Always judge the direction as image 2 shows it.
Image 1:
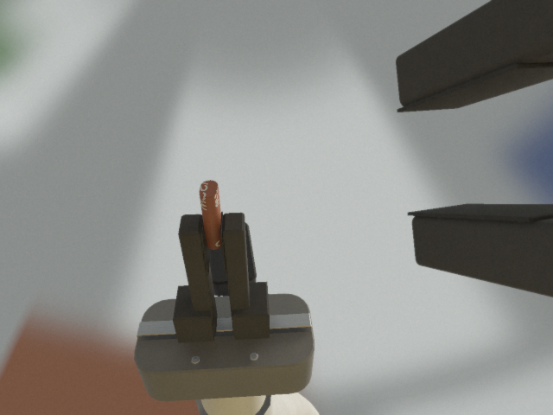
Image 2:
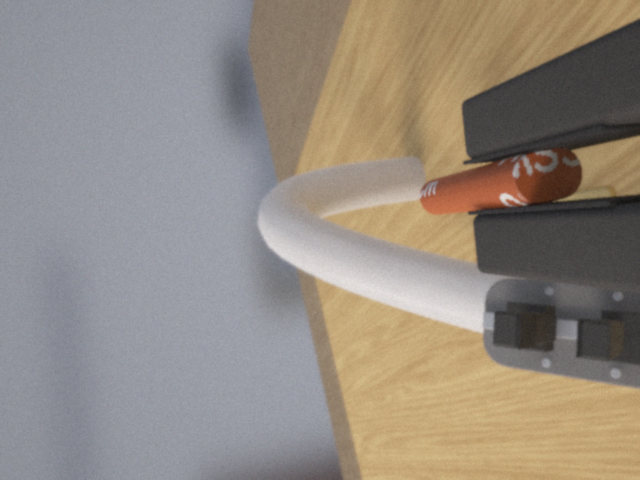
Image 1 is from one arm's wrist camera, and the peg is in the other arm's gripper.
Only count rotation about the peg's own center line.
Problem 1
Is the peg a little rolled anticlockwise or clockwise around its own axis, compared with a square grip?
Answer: anticlockwise
